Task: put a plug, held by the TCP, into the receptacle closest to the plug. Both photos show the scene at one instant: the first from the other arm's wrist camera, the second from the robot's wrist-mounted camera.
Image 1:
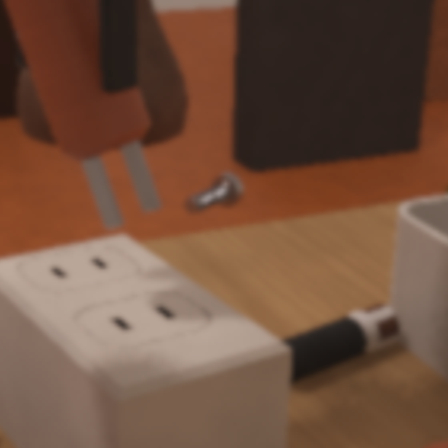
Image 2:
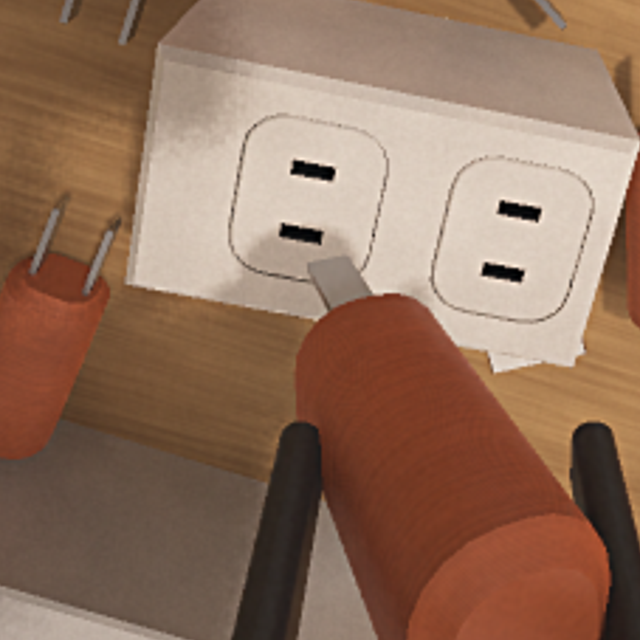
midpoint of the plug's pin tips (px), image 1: (134, 218)
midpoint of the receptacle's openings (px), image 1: (143, 318)
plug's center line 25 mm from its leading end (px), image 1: (100, 124)
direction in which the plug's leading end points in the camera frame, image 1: [0.32, 0.93, 0.18]
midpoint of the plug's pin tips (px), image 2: (328, 301)
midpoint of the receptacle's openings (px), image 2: (307, 202)
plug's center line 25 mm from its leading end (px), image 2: (379, 394)
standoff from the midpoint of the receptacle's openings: 24.3 mm
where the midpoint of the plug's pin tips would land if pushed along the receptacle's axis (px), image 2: (346, 218)
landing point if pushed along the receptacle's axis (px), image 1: (134, 306)
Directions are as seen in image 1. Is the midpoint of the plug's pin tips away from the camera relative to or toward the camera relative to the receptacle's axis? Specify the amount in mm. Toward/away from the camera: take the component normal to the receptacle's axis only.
7.2 mm away
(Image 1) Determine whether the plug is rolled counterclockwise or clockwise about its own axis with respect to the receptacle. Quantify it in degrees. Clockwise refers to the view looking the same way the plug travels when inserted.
12° counterclockwise
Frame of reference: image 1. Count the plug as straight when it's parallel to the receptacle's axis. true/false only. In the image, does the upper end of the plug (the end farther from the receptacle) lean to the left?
true
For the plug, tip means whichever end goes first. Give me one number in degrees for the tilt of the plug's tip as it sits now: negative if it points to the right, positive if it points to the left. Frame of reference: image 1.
-19°
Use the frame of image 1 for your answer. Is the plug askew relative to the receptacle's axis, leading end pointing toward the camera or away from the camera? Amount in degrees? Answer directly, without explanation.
13° toward
